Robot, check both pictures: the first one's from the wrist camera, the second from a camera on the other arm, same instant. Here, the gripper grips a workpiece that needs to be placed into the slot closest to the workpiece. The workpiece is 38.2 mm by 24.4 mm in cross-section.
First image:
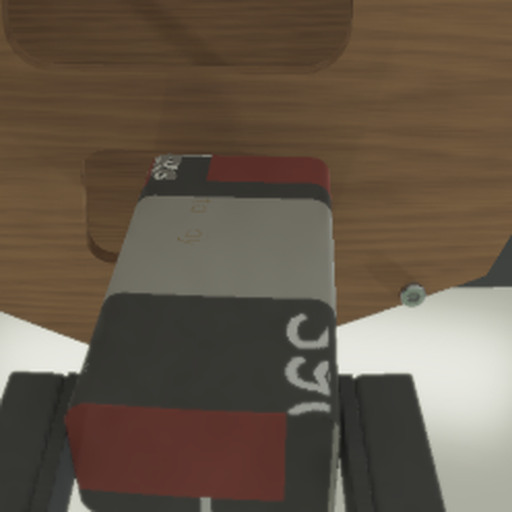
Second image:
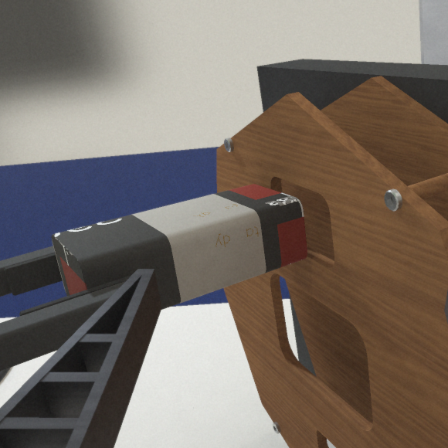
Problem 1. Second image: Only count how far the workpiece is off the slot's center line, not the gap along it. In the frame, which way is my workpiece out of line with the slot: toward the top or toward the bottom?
top
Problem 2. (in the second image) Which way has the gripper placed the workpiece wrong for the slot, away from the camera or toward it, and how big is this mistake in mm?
Away from the camera, 14 mm.
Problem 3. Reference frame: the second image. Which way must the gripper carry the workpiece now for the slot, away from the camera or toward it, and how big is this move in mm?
Toward the camera, 14 mm.
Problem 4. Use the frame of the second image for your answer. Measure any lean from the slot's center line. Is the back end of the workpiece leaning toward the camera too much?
Yes
